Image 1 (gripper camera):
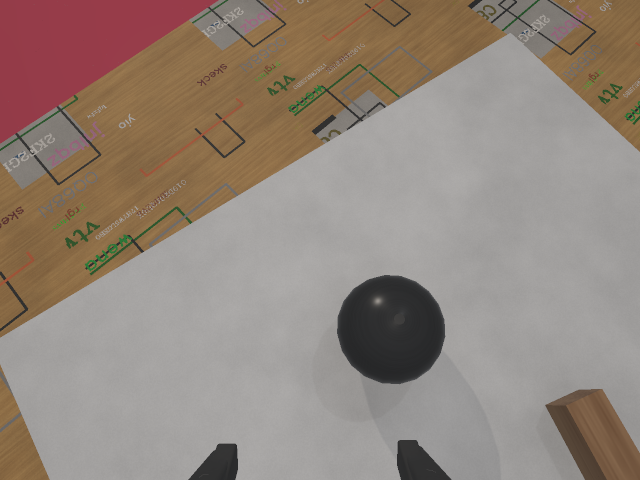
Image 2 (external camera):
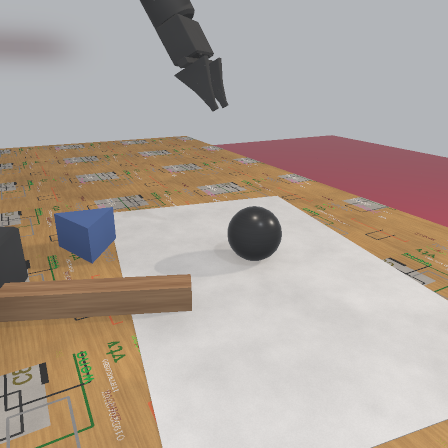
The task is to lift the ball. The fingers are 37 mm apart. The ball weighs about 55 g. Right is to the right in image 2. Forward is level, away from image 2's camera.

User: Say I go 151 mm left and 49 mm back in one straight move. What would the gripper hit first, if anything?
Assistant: Nothing
